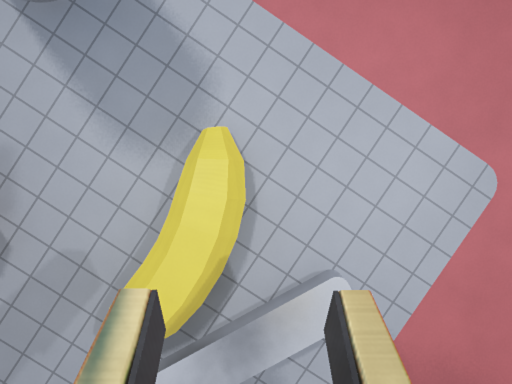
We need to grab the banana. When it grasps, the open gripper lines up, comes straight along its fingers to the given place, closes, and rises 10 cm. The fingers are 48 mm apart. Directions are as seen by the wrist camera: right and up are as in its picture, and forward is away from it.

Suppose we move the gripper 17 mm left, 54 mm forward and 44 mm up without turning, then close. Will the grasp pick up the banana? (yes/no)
yes

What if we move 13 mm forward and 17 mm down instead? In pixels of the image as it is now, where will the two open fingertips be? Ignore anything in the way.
(172, 350) and (320, 350)

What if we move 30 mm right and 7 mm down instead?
(265, 334) and (429, 334)
